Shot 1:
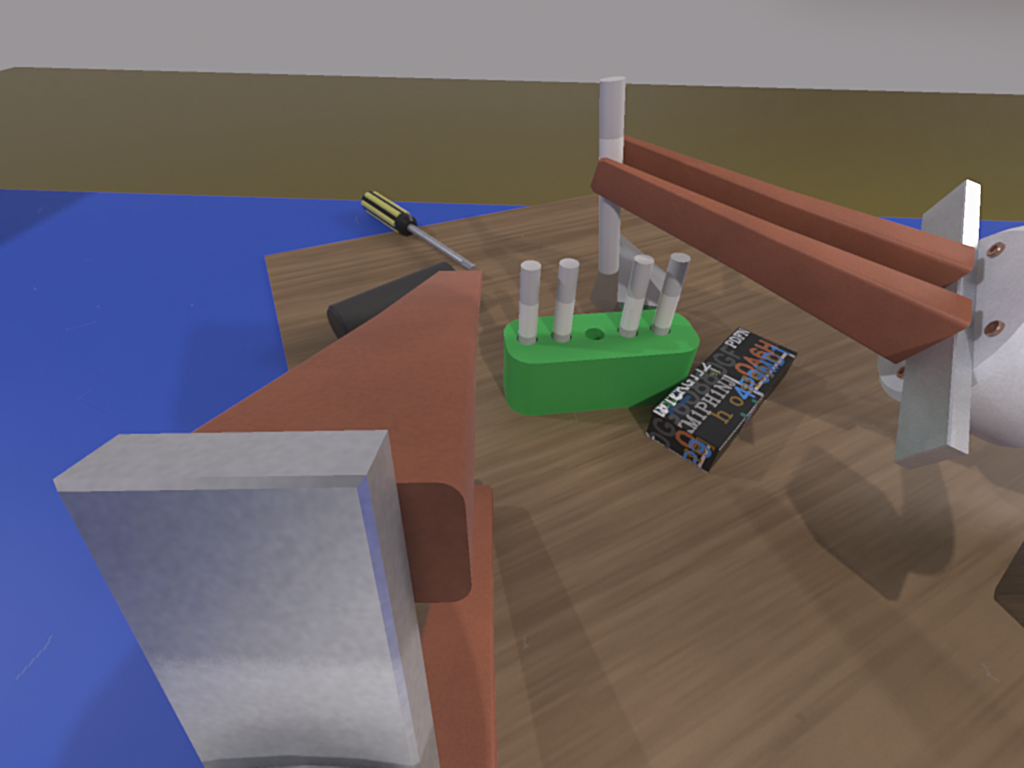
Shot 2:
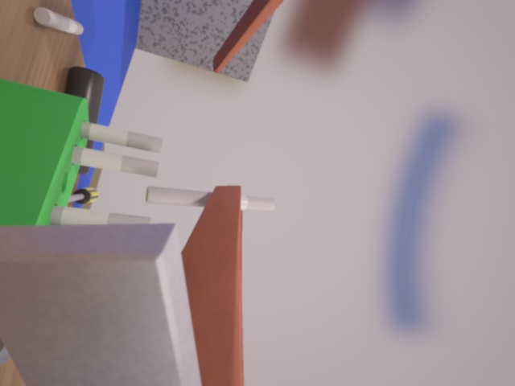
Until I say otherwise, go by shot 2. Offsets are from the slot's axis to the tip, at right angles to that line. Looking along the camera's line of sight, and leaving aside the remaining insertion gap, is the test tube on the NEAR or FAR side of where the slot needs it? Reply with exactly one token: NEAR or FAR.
NEAR
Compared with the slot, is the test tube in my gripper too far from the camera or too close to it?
It's too close to the camera.
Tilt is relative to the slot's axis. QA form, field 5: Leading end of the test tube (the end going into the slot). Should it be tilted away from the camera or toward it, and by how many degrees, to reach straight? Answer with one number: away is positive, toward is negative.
7°
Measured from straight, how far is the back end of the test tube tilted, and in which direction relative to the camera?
7°, away from the camera
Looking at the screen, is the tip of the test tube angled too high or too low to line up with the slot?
Too low
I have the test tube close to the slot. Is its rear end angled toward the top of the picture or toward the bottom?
Top
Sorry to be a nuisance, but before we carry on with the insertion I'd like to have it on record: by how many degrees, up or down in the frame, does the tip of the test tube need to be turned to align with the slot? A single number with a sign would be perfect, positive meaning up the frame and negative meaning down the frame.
+4°
